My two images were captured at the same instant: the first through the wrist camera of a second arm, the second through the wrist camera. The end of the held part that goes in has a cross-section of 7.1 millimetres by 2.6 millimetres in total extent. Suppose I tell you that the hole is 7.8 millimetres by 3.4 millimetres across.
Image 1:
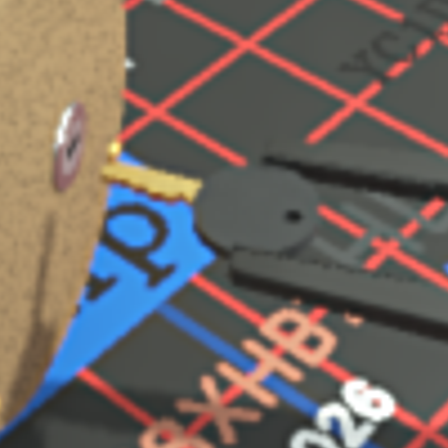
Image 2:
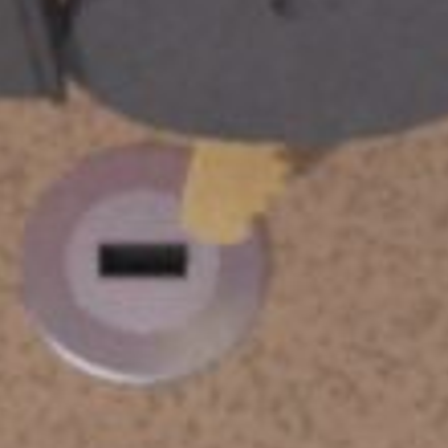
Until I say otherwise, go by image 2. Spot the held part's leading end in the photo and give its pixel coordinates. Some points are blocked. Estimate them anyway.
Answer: [222, 228]
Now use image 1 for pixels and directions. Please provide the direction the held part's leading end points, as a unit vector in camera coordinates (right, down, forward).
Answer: [-0.92, -0.23, 0.33]
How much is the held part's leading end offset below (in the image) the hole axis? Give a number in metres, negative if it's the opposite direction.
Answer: 0.0044
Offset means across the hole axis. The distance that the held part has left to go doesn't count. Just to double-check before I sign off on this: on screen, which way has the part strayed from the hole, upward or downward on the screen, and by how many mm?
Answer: Downward, 4.4 mm
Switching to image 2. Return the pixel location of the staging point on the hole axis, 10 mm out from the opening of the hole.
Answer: [139, 218]
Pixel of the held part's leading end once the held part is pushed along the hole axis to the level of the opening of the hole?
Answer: [221, 268]
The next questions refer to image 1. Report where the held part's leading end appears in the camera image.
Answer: [102, 172]
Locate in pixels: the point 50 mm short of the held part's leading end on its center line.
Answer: [313, 228]
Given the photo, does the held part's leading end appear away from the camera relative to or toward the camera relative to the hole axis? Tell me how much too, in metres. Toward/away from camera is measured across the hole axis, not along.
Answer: toward, 0.0051 m
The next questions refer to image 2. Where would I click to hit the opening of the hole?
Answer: [143, 260]
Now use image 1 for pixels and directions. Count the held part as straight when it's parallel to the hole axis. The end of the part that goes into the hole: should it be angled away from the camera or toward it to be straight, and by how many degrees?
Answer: Toward the camera, 5°
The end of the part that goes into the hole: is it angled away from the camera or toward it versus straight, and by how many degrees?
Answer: Away from the camera, 5°
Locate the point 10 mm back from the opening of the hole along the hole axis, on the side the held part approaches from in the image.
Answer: [113, 155]
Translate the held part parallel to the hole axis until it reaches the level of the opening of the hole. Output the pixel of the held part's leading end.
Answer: [62, 164]
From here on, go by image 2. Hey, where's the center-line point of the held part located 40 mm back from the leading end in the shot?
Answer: [292, 14]
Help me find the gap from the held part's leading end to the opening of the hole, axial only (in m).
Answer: 0.0096 m
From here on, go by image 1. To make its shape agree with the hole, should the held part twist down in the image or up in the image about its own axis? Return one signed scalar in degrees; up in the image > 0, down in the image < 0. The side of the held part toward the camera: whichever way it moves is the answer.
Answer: 0
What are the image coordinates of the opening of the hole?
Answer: [72, 147]
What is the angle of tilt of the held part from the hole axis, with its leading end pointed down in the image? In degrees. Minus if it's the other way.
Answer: -3
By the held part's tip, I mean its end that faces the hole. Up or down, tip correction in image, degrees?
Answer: Down 3°
